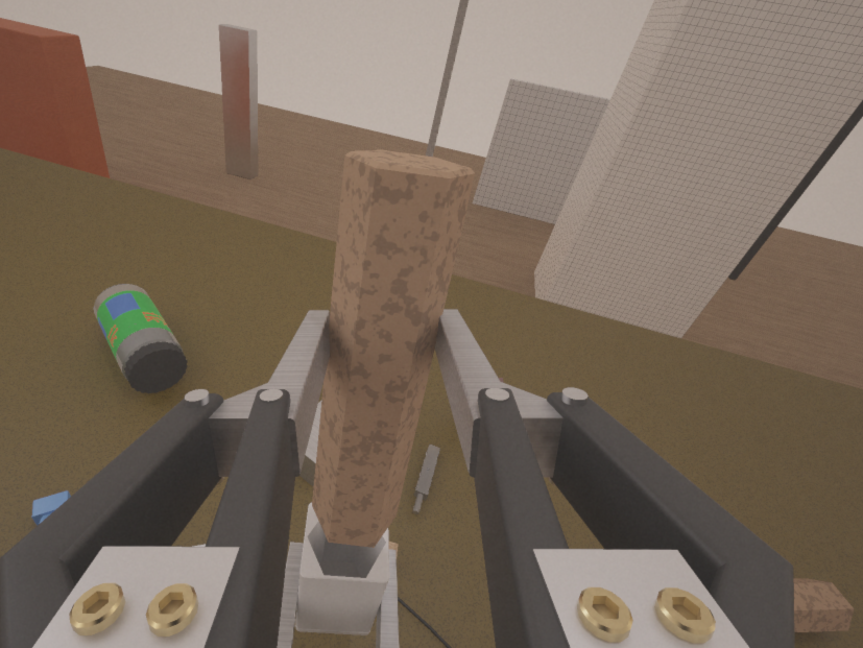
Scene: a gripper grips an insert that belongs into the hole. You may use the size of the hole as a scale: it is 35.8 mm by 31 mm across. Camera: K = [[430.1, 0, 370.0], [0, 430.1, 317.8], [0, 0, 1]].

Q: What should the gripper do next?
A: Tilt the insert's tail end 9 degrees toward the viewer, pivoting on its leading end. Twist it 3 degrees anticlockwise, as seen from its tail end. Shift the insert 0.6 mm to the left and 1.1 mm away from the viewer. Then slide it straight in.

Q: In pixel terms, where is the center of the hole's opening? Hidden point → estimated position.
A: (346, 539)

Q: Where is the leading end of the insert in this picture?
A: (353, 512)

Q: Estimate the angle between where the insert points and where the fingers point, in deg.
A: 84

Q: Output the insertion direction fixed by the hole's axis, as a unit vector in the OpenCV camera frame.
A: [-0.13, 0.79, 0.59]

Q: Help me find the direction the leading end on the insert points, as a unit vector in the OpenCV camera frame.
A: [-0.13, 0.88, 0.46]

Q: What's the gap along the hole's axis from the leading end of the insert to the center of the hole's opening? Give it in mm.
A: 25.2 mm

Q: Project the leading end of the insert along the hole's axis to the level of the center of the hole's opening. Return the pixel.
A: (347, 542)
